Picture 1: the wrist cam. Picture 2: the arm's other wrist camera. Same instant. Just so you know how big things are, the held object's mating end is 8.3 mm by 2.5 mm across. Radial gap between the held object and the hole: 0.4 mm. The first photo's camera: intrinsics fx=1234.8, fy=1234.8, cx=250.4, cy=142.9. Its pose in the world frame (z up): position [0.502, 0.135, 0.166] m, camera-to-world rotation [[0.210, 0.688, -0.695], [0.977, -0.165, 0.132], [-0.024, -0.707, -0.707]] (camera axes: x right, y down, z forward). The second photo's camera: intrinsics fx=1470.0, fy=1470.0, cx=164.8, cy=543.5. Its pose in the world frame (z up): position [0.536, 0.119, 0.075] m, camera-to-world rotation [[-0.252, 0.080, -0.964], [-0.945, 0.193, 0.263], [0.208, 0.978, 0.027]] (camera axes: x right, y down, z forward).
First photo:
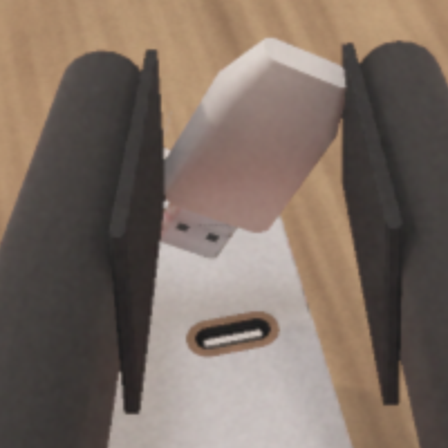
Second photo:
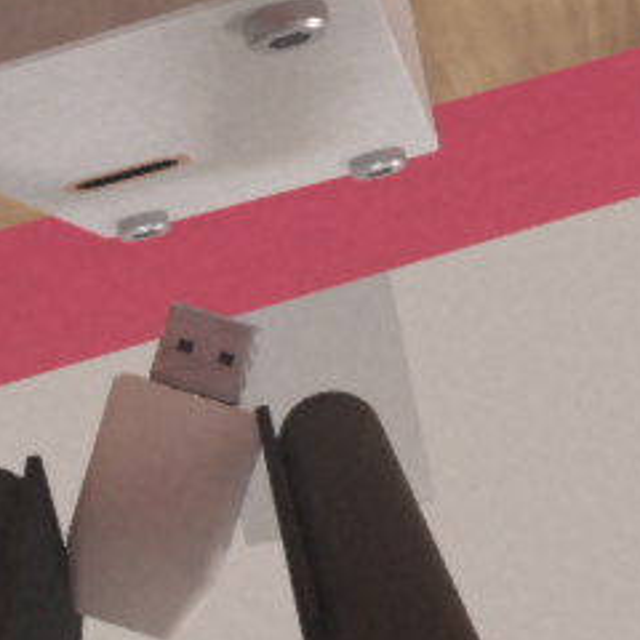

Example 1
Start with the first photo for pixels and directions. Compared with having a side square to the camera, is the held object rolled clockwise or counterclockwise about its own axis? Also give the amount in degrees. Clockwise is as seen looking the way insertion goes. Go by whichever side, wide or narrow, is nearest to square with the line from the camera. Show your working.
Across its tip, its midline runs from (151, 232) to (217, 255)
Square to the camera, that would run from (154, 223) to (214, 264)
So it's rolled about 23° counterclockwise
So: Counterclockwise, 23 degrees
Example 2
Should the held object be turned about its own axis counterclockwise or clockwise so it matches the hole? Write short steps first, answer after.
Across its tip, its midline runs from (151, 232) to (217, 255)
Matched to the hole, that would run from (151, 237) to (216, 250)
So it's rolled about 11° clockwise
So: Counterclockwise
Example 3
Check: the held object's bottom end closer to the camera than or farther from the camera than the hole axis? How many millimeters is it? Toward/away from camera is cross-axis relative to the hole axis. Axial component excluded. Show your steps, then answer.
The first photo: tip at (184, 244), hole at (232, 333)
The second photo: tip at (217, 314), hole at (126, 174)
Let g be the gap along the axis, d the offset away from the first photo's camera, and s the offset to the right in the first photo
s ≈ -4.8 mm
In the first photo it looks 10.3 mm out along the axis: 0.59 g + 0.81 d + 0.02 s = 10.3
In the second photo it looks 12.9 mm out along the axis: 0.98 g + 0.22 d + 0.02 s = 12.9
Solving: g = 12.4 mm, d = 3.8 mm
So: Farther, 3.8 mm
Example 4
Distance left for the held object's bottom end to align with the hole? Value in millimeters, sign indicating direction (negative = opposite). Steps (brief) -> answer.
Tip at (184, 244), hole at (232, 333)
Gap along the axis ≈ 12.6 mm
Pushed straight in, it lands at (190, 312)
Its miss has a component of 40.2 px left
Scale that way ≈ 8.46 px/mm
Offset = 40.2 / 8.46 = 4.8 mm
So: -4.8
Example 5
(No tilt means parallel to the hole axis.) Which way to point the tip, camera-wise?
Away from the camera.
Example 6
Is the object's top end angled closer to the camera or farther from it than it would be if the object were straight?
It's angled farther from the camera.
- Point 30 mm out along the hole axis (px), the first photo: (222, 154)
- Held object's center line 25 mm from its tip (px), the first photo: (292, 84)
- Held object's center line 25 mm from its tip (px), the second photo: (133, 590)
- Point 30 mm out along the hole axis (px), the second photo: (201, 528)
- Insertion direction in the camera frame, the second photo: [-0.21, -0.98, -0.03]
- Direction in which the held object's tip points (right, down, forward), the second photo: [0.29, -0.95, -0.15]
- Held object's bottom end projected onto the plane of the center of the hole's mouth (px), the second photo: (187, 169)
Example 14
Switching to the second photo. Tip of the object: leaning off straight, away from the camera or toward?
Toward
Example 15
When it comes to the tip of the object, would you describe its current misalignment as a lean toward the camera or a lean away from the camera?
Toward
